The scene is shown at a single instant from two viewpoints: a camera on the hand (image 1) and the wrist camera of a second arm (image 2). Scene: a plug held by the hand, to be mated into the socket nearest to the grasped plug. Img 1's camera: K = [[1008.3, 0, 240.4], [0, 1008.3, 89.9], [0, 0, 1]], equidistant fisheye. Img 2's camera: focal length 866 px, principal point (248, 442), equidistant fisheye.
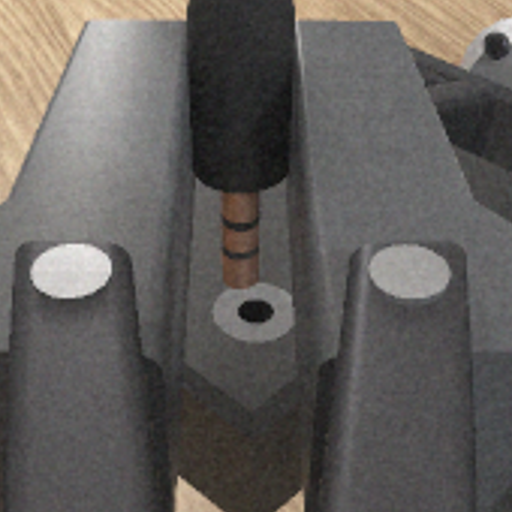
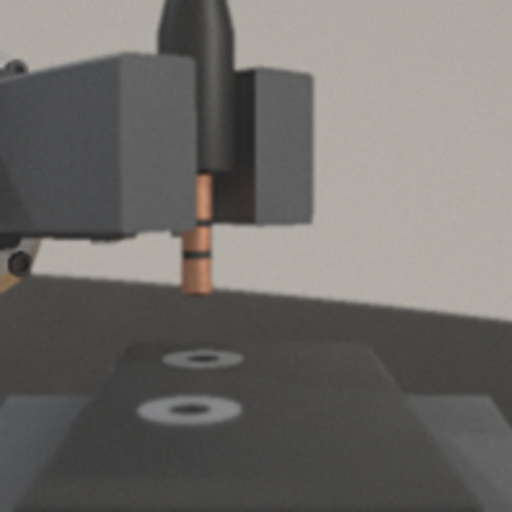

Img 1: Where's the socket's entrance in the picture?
(255, 311)
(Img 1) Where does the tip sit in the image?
(240, 281)
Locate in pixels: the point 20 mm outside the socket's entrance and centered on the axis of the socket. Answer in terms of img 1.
(258, 153)
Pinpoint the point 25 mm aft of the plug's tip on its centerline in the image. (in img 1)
(240, 55)
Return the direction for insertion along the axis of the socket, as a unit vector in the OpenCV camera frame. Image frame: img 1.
[0.00, 0.85, 0.52]
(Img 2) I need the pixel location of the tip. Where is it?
(197, 295)
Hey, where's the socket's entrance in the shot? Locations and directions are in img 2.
(202, 358)
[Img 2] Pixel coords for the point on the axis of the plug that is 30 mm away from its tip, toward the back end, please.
(195, 29)
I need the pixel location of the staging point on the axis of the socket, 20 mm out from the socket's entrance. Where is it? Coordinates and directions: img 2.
(201, 176)
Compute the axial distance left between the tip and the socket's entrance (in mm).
7 mm
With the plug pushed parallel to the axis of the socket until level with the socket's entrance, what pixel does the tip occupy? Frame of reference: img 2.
(197, 353)
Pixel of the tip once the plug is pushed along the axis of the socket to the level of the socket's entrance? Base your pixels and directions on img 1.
(240, 329)
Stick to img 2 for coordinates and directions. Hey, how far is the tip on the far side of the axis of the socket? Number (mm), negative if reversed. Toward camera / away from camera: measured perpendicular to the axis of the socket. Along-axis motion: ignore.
3
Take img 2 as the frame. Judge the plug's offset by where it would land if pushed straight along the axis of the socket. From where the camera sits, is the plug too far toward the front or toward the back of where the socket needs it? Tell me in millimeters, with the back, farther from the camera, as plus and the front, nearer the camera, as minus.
+3 mm
